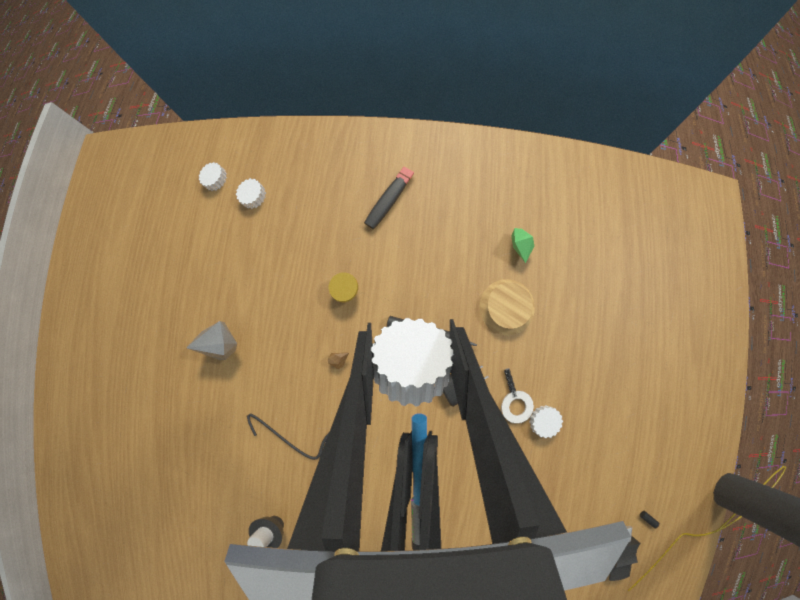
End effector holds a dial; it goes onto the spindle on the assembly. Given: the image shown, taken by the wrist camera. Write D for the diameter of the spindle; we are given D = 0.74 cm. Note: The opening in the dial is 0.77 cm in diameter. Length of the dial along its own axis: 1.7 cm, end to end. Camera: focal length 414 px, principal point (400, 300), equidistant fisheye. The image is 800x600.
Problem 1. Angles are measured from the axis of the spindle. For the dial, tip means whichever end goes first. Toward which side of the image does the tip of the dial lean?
Left

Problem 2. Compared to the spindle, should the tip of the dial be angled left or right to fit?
Right.

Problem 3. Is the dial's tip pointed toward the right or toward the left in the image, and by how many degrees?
Toward the left, 3°

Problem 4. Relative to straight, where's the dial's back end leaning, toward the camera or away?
It's leaning toward the camera.

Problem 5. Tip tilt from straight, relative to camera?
26° away from the camera.

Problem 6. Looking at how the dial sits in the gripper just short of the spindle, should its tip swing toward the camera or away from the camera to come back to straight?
Its tip should swing 26° toward the camera.

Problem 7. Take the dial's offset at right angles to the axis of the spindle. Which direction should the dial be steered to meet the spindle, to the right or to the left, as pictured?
It should be steered to the right.

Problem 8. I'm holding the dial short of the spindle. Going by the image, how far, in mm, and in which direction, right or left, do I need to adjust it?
3.1 mm, right
